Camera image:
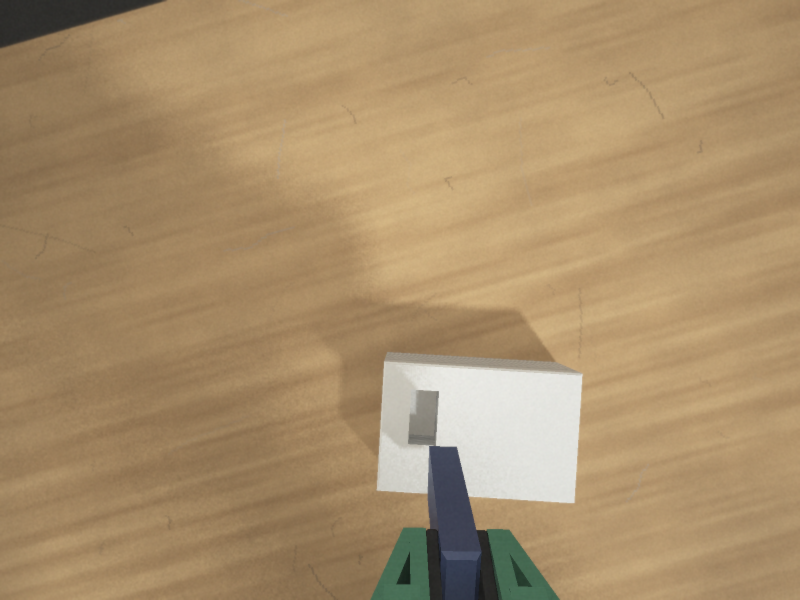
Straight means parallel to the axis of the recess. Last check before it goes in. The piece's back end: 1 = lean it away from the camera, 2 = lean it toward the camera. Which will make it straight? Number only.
2

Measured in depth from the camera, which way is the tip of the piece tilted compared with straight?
Toward the camera

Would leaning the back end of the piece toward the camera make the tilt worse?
No

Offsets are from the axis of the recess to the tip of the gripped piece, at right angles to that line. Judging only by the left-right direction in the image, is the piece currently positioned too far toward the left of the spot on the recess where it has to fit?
No

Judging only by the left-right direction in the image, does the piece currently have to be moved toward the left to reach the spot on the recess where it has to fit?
Yes

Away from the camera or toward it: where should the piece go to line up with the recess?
Toward it

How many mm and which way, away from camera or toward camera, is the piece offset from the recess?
11.1 mm away from the camera.

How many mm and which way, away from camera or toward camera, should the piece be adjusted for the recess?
11.1 mm toward the camera.

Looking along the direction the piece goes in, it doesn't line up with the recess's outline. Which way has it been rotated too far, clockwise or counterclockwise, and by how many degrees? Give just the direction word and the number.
counterclockwise 2

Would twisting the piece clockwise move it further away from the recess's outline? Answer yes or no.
No

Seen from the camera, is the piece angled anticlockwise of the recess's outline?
Yes
